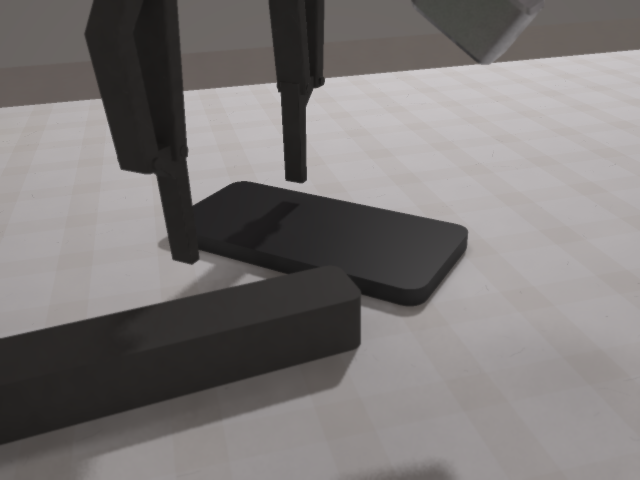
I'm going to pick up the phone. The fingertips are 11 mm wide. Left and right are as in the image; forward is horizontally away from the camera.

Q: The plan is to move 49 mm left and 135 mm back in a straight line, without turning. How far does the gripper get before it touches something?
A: About 40 mm
